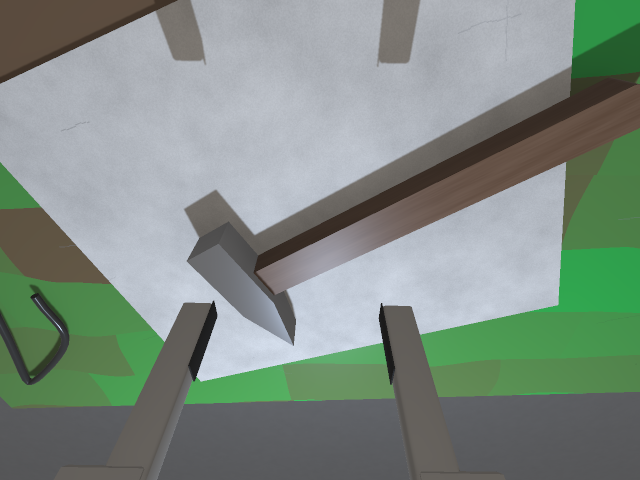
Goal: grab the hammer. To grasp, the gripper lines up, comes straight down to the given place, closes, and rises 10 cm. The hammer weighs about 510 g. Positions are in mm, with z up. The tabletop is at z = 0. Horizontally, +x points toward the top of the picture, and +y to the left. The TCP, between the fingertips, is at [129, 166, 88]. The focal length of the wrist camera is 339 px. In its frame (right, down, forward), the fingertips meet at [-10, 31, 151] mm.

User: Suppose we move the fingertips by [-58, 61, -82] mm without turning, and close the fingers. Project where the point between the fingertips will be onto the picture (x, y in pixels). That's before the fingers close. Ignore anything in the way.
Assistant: [225, 284]

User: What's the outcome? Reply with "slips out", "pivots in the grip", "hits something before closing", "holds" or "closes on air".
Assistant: hits something before closing

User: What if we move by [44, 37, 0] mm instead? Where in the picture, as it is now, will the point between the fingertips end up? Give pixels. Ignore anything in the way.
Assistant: [195, 224]

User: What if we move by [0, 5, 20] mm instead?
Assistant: [280, 346]
